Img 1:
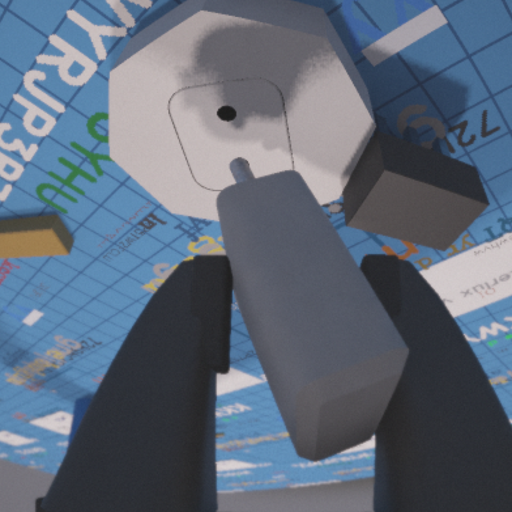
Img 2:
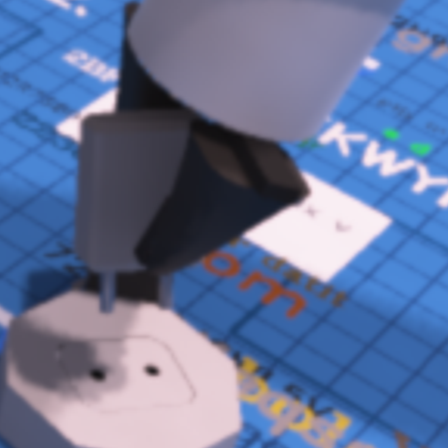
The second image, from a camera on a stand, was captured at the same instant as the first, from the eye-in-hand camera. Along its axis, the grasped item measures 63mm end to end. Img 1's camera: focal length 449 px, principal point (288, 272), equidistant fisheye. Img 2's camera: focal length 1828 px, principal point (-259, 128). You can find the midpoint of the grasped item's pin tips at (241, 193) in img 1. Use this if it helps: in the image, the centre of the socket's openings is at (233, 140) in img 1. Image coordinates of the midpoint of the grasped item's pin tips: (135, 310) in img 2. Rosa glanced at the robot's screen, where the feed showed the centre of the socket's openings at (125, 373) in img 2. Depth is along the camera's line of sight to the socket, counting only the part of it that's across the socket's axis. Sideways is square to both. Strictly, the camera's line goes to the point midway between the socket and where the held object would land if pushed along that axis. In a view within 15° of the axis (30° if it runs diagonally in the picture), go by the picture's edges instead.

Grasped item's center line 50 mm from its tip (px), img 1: (322, 366)
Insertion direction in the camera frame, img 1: [0.01, -0.82, 0.57]
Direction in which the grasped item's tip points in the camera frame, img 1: [-0.36, -0.73, 0.59]
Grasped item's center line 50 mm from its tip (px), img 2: (144, 155)
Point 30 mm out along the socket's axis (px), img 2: (148, 301)
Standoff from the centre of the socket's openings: 23 mm
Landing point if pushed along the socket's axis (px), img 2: (118, 364)
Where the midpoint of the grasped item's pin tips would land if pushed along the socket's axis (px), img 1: (247, 137)
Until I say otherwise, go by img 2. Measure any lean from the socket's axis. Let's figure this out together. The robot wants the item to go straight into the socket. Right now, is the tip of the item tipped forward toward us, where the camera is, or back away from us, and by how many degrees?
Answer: Forward toward us, 17 degrees.
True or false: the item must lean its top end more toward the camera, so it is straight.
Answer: True
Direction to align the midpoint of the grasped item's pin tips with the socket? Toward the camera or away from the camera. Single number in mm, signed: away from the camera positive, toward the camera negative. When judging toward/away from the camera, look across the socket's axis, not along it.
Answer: -3
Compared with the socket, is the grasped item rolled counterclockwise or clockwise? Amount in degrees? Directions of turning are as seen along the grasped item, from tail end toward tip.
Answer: Clockwise, 6 deg
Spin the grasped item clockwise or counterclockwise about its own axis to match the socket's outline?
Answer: Counterclockwise
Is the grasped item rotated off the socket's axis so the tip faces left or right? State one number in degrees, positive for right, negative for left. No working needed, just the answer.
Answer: 13
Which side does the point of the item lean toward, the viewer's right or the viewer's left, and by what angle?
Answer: The viewer's right, 13°
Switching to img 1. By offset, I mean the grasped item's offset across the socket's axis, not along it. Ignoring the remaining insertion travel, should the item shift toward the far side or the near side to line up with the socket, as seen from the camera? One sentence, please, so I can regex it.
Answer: It should shift toward the far side.
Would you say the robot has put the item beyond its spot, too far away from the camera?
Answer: No
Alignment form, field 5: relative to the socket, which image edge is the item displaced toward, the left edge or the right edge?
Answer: Right edge
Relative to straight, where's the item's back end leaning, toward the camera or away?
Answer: It's leaning toward the camera.
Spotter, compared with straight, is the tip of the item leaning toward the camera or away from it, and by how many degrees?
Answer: Away from the camera, 8°
